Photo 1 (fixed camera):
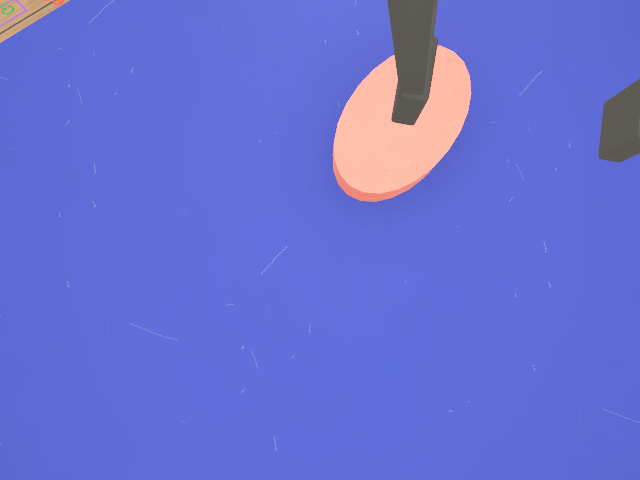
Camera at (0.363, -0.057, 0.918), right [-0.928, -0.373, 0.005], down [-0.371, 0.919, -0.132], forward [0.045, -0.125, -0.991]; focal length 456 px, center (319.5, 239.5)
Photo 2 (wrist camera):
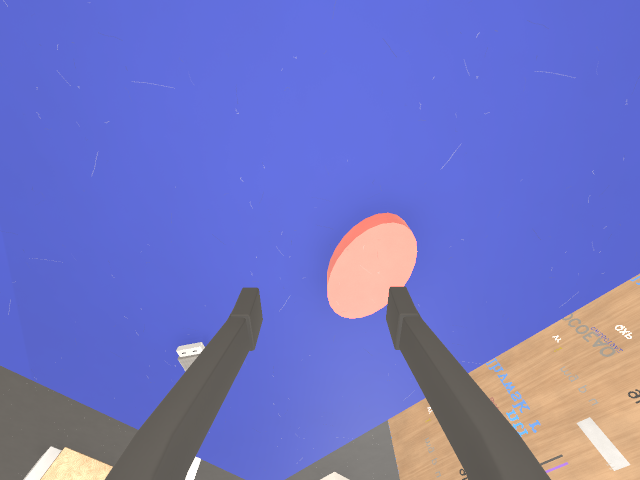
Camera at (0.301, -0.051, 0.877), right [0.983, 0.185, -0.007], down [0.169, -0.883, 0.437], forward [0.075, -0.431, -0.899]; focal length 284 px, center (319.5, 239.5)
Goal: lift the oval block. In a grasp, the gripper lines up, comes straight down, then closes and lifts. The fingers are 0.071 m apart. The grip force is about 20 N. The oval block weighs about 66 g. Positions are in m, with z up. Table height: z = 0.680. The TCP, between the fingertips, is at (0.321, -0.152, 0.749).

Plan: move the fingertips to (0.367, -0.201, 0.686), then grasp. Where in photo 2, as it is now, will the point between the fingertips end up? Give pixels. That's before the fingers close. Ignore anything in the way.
(365, 310)

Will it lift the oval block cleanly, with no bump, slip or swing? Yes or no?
No

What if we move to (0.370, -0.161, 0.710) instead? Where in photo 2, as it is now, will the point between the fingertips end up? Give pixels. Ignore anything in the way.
(387, 289)

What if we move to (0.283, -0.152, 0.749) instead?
(256, 293)

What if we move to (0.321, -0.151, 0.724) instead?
(323, 278)

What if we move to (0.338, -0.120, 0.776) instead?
(376, 292)
